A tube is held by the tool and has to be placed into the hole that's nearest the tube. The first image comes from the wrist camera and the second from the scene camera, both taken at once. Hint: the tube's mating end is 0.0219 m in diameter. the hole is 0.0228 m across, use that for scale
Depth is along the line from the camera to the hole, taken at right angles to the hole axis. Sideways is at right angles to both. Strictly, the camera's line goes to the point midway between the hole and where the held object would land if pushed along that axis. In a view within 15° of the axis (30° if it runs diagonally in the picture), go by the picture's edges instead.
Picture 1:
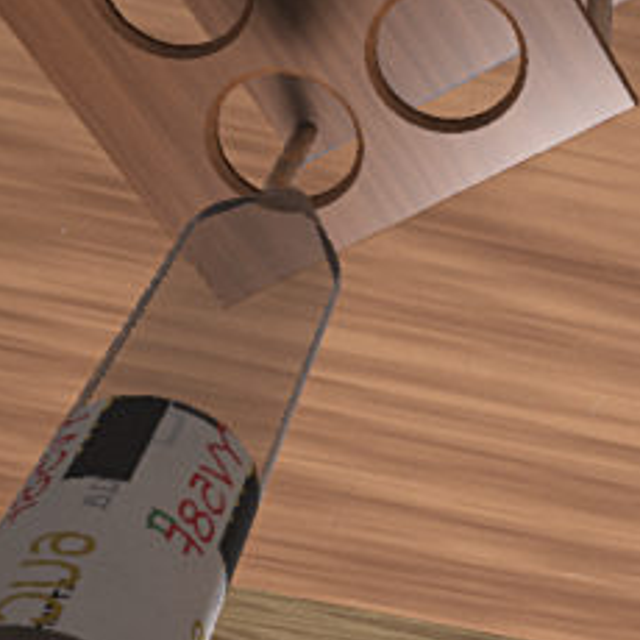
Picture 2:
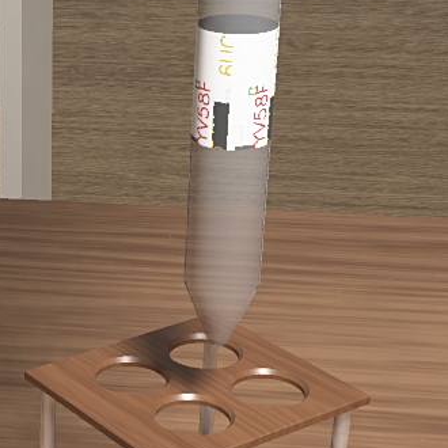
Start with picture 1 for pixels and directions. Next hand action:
Move the tube 5 mm left and 4 mm to the far side. Then push it straight in.
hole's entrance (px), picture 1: (284, 142)
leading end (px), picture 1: (291, 203)
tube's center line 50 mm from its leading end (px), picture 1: (192, 404)
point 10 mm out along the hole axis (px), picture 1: (269, 169)
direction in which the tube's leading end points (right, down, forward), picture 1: [0.00, -0.45, 0.89]
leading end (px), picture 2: (217, 341)
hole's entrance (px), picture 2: (192, 414)
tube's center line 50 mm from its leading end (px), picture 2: (227, 184)
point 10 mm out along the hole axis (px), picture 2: (194, 385)
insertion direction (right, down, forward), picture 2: [0.03, 0.91, 0.42]
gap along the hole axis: 24 mm
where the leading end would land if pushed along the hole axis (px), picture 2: (213, 411)
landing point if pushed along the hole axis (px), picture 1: (324, 136)
